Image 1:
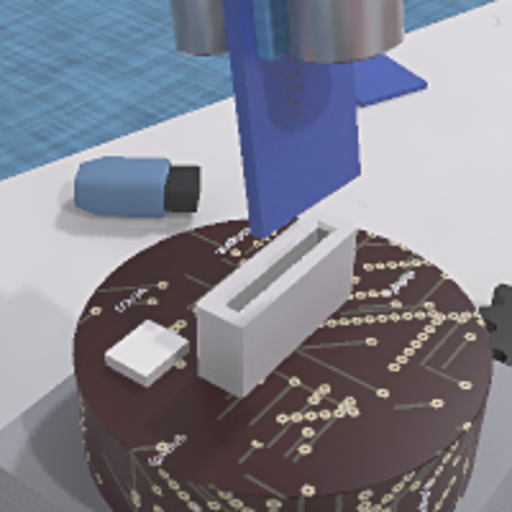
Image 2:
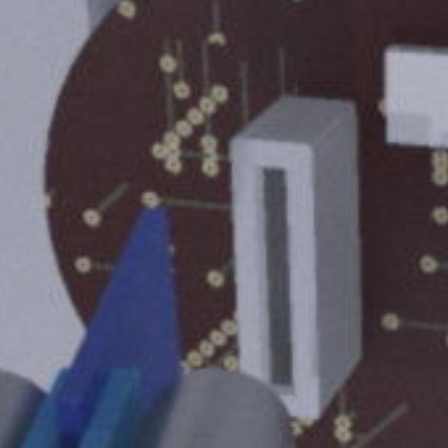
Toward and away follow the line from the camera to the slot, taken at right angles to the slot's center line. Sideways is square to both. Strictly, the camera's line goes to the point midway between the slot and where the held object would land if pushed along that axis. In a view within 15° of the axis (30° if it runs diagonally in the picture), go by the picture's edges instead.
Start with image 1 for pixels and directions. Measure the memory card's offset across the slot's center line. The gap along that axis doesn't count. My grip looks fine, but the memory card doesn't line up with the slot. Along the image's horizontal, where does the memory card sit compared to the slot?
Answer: To the right of it.

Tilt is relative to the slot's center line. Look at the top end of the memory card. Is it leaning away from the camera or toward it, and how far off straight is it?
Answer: Away from the camera, 12 degrees

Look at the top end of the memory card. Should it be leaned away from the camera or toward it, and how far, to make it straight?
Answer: Toward the camera, 12 degrees

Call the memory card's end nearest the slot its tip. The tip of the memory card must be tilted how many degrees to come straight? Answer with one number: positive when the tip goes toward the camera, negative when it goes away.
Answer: -12°

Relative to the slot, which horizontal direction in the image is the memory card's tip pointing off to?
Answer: Right

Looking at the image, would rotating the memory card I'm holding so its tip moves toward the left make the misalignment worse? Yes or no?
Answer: No

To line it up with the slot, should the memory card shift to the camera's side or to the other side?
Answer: the other side

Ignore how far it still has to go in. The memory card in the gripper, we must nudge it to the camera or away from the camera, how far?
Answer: Away from the camera, 4.6 mm.

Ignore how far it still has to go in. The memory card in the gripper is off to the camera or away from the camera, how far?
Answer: To the camera, 4.6 mm.
